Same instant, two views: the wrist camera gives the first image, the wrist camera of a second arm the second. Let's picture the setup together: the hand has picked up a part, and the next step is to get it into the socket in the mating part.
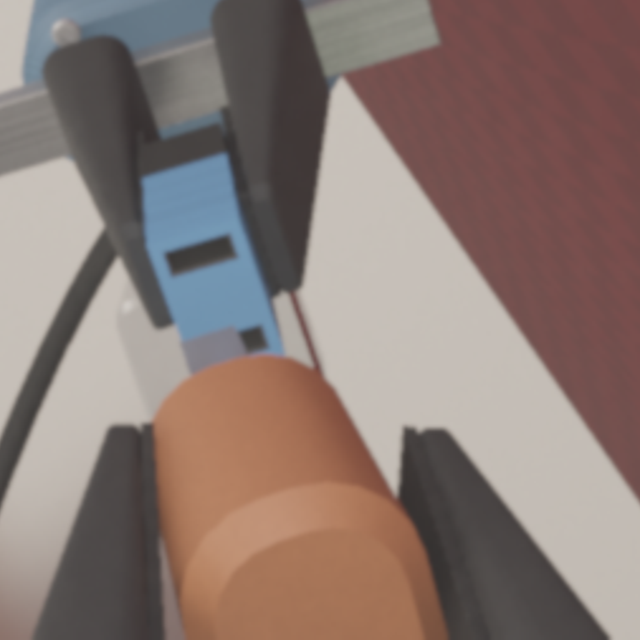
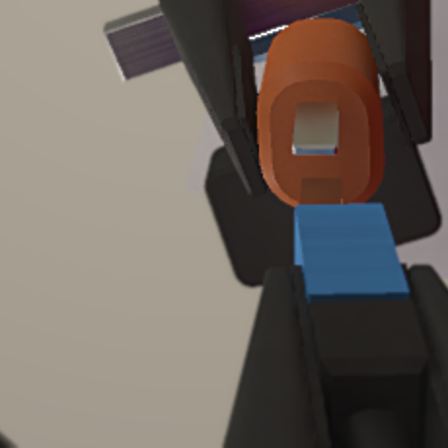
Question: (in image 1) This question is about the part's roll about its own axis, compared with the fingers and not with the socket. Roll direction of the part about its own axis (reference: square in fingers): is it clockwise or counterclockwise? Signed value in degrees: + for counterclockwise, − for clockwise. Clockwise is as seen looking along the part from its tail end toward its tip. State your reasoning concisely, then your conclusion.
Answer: Across its tip, its midline runs from [195, 399] to [250, 382]
Square in the fingers, that would run from [194, 391] to [251, 389]
So it's rolled about 16° counterclockwise
=> 16
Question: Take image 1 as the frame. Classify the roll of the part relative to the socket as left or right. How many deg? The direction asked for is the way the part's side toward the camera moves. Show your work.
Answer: Across its tip, its midline runs from [195, 399] to [250, 382]
Matched to the socket, that would run from [196, 401] to [249, 380]
So it's rolled about 3° right
=> Right, 3 degrees
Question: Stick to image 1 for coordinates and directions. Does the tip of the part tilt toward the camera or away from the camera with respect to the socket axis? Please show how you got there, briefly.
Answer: If it were straight, the part would be seen about 37° from end-on
It's seen about 30° from end-on
Its tail end leans 37 - 30 = 7° toward the camera, so its tip points away from the camera
=> Away
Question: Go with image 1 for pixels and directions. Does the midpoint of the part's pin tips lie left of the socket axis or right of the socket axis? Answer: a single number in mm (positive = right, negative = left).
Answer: -0.7
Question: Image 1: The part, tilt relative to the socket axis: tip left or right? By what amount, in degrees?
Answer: Left, 7 degrees
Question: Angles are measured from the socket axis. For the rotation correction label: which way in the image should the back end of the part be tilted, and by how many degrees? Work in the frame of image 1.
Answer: Left, 7°
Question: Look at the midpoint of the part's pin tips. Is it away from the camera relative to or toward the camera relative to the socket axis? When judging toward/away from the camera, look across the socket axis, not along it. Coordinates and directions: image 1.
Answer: Away
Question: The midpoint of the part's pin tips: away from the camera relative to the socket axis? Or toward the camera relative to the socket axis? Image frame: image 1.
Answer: Away
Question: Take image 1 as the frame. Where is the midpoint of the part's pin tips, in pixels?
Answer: [223, 390]
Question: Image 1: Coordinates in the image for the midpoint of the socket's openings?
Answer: [216, 301]
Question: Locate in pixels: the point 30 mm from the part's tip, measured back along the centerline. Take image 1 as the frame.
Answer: [291, 569]
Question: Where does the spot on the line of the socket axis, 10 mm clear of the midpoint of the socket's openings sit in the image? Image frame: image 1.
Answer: [224, 353]
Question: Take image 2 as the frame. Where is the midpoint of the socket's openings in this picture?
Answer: [337, 267]
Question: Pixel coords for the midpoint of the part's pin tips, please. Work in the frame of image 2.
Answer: [317, 192]
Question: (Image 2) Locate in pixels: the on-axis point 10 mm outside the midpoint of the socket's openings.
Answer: [327, 219]
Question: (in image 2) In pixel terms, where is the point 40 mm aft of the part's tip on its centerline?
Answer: [323, 83]
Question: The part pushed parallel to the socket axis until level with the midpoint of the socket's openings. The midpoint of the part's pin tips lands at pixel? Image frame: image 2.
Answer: [327, 246]
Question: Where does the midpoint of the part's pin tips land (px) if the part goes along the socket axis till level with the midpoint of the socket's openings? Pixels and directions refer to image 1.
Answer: [214, 326]
